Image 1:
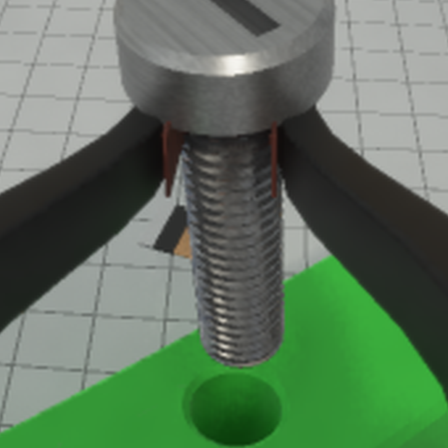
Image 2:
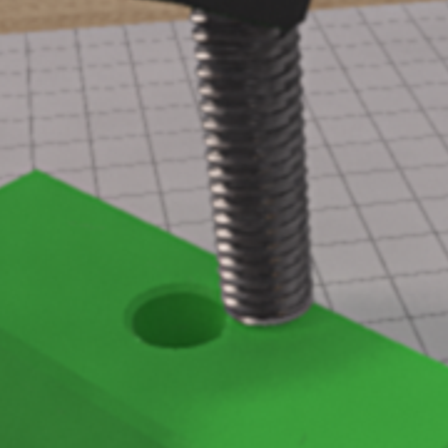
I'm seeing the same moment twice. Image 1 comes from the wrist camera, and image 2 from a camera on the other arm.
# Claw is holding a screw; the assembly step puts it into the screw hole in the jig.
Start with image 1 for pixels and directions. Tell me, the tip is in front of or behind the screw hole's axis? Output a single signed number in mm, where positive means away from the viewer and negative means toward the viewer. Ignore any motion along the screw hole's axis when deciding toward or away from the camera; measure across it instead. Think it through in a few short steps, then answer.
Image 1: tip at (242, 336), screw hole at (235, 404)
Image 2: tip at (268, 303), screw hole at (178, 314)
Let g be the gap along the axis, d the offset away from image 1's camera, and s the offset to the right in image 1
s ≈ 0.5 mm
In image 1 it looks 12.8 mm out along the axis: 0.59 g + 0.81 d = 12.8
In image 2 it looks 0.9 mm out along the axis: 0.81 g + 0.04 d - 0.59 s = 0.9
Solving: g = 0.7 mm, d = 15.3 mm
=> 15.3
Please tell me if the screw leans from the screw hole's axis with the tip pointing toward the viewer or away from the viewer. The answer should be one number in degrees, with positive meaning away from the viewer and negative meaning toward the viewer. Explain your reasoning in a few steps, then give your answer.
Tip at (242, 336)
50 mm back along its center line: (230, 135)
If it were straight, that would be at (253, 124)
The difference has a component of 11.2 px toward the viewer
At about 4.12 px/mm, that's 11.2 / 4.12 = 2.7 mm
Its top leans asin(2.7 / 50) = 3° that way, so its tip points away from the viewer
=> 3
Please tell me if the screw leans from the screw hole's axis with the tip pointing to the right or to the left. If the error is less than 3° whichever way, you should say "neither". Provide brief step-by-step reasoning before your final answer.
Tip at (242, 336)
50 mm back along its center line: (230, 135)
If it were straight, that would be at (253, 124)
The difference has a component of 22.1 px to the left
At about 6.6 px/mm, that's 22.1 / 6.6 = 3.3 mm
Its top leans asin(3.3 / 50) = 4° that way, so its tip points to the right
=> right
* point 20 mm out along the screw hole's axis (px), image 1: (239, 332)
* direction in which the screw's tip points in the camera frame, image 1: [0.00, 0.79, 0.62]
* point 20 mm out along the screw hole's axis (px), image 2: (170, 210)
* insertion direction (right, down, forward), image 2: [0.00, 0.72, 0.69]
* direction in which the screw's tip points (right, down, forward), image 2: [0.07, 0.76, 0.65]
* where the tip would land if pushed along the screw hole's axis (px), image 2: (268, 306)
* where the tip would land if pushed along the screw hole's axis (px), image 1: (242, 338)
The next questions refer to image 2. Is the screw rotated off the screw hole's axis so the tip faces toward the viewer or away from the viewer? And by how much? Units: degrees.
toward, 3°
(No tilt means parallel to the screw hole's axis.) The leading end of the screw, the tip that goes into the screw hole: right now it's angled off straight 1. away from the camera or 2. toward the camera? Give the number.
2
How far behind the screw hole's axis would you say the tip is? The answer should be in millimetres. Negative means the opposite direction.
1.3
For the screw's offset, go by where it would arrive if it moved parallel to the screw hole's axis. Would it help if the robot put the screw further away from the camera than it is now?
No
